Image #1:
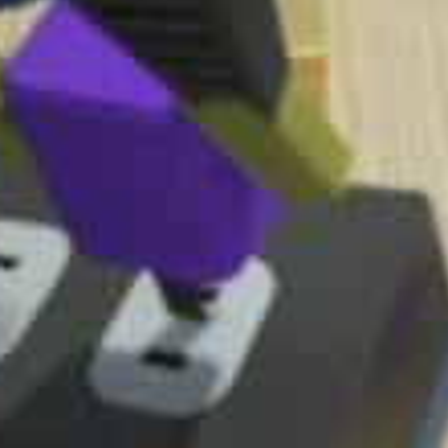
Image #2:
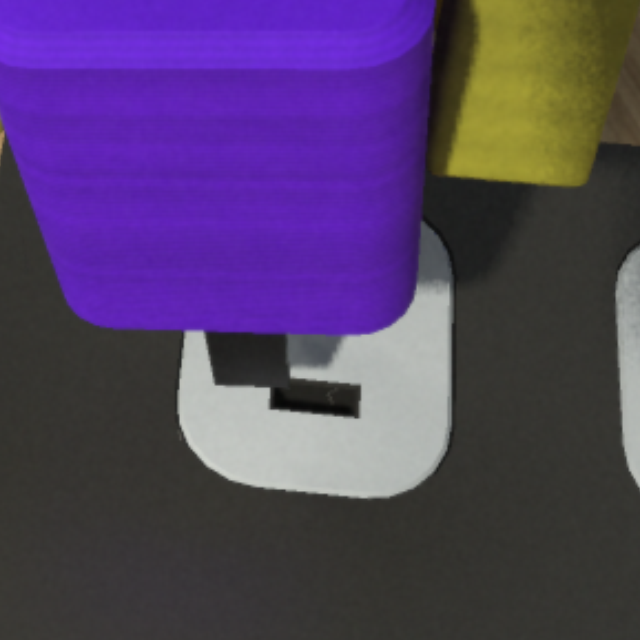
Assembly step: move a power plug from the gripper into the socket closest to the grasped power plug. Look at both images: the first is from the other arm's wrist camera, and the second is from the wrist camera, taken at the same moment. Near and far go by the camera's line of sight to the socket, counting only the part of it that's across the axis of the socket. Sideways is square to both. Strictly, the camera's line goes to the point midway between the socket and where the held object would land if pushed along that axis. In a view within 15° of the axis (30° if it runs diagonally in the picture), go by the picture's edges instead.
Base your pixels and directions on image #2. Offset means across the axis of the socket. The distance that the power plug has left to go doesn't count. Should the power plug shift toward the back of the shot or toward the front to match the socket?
Toward the back
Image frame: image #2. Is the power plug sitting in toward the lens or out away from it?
in
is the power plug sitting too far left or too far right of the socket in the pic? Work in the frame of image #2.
too far left
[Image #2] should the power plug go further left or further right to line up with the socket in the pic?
further right
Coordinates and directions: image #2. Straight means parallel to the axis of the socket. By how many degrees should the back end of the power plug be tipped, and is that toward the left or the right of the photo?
8°, toward the right.
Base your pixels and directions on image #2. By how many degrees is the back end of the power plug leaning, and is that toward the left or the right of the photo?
8°, toward the left.
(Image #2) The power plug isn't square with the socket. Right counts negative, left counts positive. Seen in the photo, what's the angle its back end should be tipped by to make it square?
-8°
